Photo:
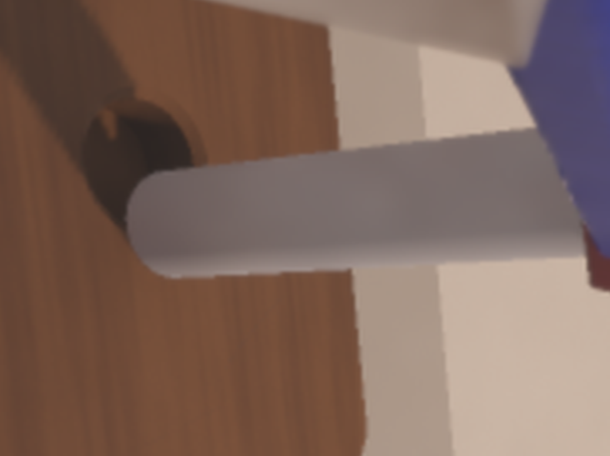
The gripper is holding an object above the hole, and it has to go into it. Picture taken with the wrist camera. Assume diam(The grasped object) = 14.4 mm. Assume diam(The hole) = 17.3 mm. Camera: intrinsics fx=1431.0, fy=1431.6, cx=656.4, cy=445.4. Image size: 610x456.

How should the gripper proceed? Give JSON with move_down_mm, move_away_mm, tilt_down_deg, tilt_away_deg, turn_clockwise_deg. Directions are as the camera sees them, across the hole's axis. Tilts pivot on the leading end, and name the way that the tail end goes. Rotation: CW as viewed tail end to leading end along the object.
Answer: {"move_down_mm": -8.5, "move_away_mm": -2.3, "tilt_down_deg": 1, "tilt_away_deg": 1, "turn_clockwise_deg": 0}
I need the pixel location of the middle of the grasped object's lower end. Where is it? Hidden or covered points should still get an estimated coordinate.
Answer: [172, 224]
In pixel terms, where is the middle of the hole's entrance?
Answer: [147, 162]
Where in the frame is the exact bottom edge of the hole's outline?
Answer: [157, 227]
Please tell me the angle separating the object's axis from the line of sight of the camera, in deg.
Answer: 36
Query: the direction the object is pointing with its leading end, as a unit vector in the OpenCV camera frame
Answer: [-0.82, -0.04, 0.58]
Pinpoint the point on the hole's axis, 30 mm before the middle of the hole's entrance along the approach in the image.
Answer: [300, 146]
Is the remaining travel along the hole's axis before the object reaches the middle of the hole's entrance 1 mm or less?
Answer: Yes
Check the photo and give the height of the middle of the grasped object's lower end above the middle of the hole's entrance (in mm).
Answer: 0.3
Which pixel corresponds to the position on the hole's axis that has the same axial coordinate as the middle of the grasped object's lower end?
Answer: [148, 162]
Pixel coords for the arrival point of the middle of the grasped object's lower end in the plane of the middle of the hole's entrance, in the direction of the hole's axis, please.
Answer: [171, 224]
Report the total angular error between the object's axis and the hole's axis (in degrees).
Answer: 1
